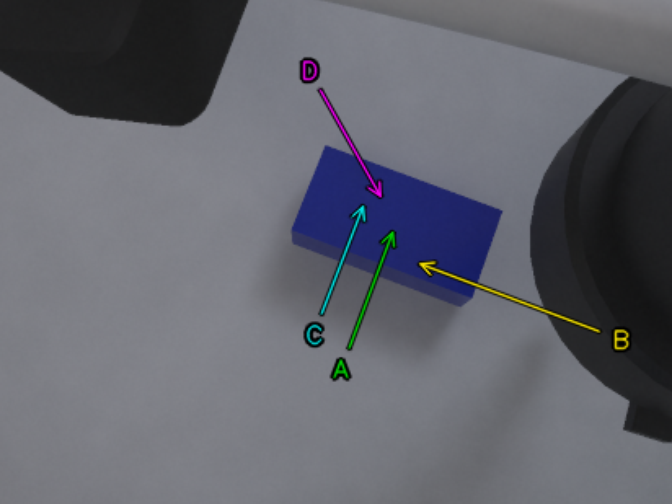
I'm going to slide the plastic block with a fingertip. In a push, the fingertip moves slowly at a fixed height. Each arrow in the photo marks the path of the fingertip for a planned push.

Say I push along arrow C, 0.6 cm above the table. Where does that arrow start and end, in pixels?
From (321, 314) to (362, 206)

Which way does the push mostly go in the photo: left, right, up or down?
up

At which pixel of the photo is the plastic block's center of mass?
(394, 227)

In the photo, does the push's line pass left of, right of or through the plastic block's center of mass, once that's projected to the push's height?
Left of it

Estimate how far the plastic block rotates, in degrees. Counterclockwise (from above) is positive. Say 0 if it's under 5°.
-41
